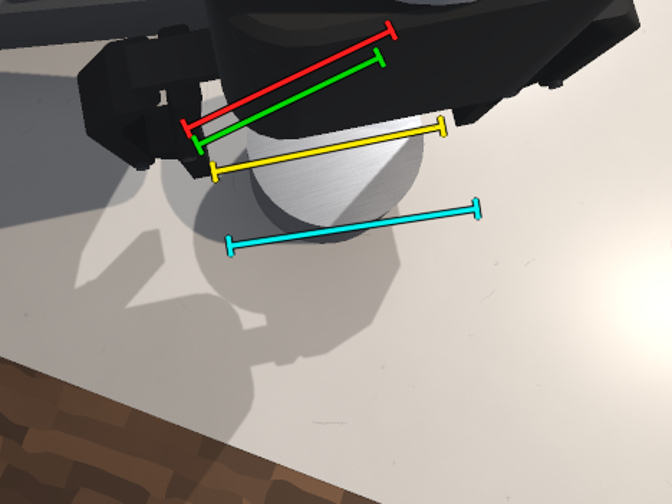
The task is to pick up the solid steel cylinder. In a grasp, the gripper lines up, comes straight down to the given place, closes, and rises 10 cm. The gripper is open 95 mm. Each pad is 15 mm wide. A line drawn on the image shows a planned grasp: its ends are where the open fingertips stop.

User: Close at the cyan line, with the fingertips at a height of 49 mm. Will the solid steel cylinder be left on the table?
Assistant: Yes
